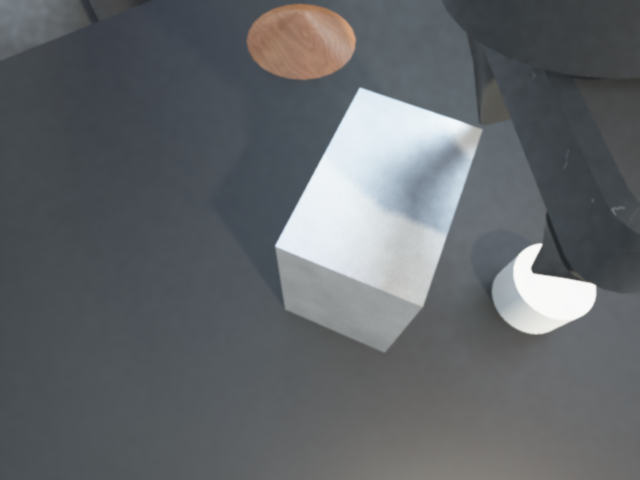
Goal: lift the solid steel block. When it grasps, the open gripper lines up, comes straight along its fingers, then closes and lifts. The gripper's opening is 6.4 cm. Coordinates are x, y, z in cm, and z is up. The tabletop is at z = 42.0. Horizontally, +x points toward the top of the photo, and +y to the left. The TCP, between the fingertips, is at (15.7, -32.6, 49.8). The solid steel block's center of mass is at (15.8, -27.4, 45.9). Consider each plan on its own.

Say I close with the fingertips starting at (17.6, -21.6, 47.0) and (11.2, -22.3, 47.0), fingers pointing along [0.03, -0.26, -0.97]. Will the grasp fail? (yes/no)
yes

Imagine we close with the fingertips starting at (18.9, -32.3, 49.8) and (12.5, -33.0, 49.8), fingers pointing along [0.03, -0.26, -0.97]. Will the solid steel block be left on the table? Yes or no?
Yes
